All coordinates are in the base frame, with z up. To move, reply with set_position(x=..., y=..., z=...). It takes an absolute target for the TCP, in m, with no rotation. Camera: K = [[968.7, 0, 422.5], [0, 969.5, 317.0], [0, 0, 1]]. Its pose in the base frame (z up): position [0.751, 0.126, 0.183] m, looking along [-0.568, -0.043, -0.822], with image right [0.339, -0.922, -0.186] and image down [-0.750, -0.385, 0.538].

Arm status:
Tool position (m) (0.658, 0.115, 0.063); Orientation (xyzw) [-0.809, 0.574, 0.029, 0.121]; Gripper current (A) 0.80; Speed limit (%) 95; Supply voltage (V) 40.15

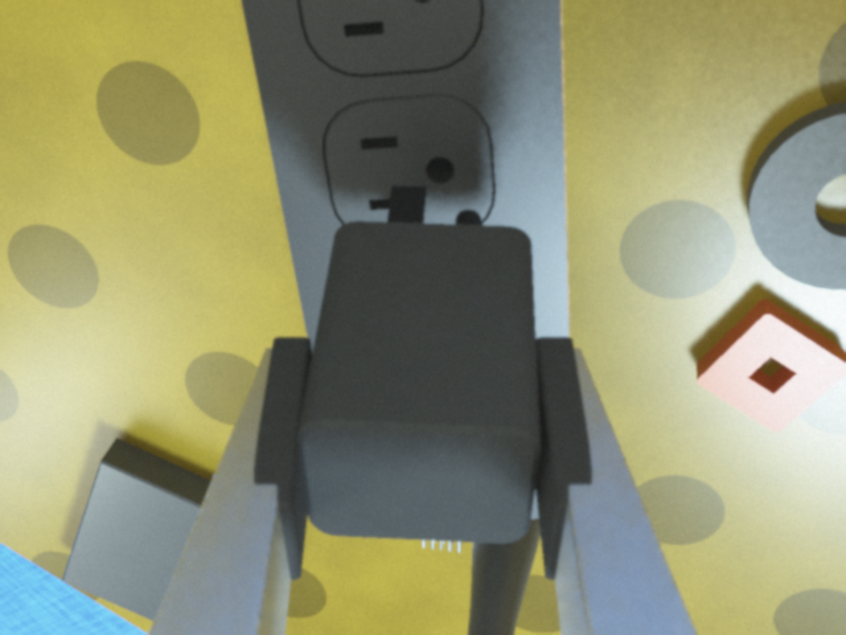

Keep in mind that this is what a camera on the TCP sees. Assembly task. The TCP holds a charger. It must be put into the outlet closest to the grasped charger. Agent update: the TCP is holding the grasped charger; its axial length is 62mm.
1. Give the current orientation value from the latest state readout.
[-0.809, 0.574, 0.029, 0.121]
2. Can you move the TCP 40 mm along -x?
set_position(x=0.618, y=0.115, z=0.063)
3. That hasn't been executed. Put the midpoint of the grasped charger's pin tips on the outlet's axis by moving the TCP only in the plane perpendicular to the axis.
set_position(x=0.661, y=0.122, z=0.064)
